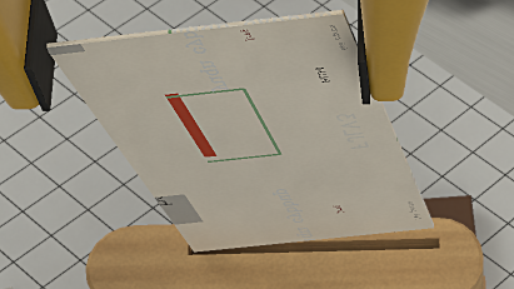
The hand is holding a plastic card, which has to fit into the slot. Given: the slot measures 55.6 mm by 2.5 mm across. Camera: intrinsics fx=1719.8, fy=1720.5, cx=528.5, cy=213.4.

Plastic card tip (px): (313, 238)
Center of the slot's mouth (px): (314, 246)
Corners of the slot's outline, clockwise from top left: (188, 244), (439, 237), (439, 248), (188, 254)
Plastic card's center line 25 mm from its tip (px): (283, 186)
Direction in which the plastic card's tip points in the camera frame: [0.14, 0.44, 0.89]
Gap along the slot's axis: 4.6 mm

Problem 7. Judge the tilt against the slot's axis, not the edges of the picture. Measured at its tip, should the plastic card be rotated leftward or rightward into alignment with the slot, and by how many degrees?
Leftward, 9°

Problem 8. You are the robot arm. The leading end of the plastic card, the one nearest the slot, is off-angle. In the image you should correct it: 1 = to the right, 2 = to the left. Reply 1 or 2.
2

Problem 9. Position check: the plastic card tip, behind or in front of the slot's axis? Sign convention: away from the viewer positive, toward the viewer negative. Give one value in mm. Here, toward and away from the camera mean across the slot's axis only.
-0.4

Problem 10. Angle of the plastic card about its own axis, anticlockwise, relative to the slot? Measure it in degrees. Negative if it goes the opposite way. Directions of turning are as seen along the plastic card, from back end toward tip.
0
